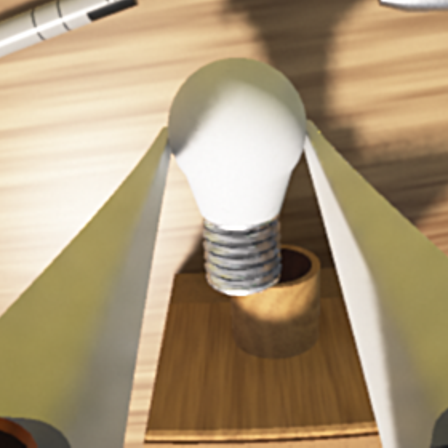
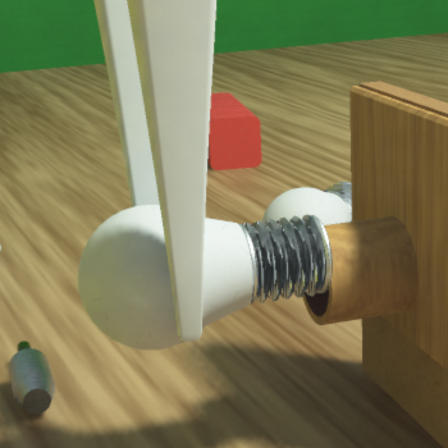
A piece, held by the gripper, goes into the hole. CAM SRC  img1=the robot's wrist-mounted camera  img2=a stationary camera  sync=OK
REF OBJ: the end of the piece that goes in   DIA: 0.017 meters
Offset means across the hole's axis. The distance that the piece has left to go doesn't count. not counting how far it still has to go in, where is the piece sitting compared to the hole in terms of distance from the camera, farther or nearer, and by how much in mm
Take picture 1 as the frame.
nearer, 7 mm
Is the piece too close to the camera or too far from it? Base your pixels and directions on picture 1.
Too close
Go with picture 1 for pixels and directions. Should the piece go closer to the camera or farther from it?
Farther
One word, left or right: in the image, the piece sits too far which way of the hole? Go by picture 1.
left
